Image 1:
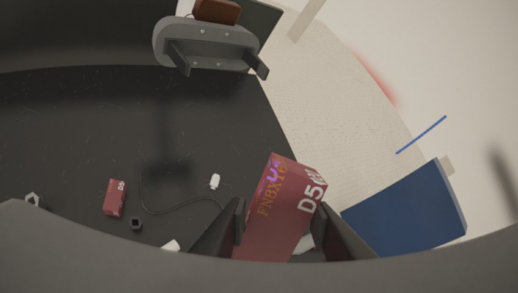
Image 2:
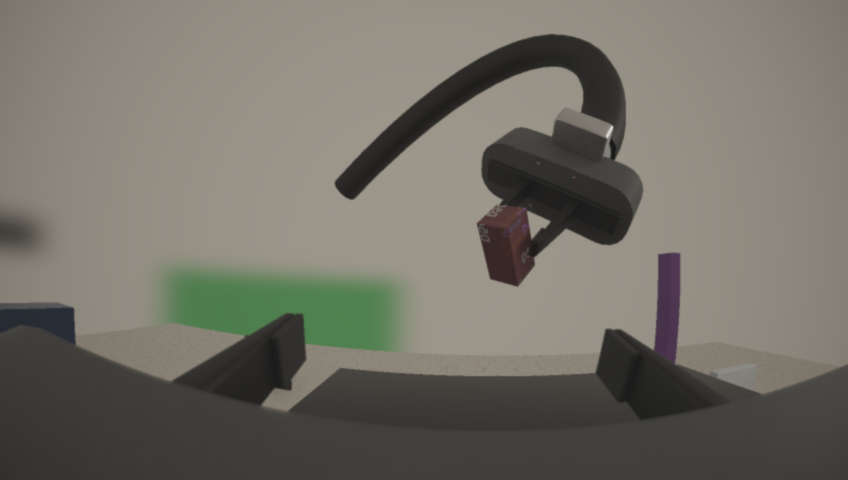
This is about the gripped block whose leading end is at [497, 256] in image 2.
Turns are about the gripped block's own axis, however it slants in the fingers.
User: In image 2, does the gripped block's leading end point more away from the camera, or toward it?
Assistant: toward
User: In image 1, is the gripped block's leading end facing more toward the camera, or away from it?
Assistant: away
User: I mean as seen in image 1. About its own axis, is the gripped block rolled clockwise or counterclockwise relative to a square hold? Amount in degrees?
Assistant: clockwise, 19°
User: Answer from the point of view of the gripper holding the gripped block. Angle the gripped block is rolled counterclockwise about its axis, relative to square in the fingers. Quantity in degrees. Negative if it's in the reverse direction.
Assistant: -19
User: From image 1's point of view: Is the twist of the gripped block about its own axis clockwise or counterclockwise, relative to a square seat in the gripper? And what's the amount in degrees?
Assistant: clockwise, 19°
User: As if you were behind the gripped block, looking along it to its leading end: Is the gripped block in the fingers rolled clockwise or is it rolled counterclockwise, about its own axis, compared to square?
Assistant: clockwise
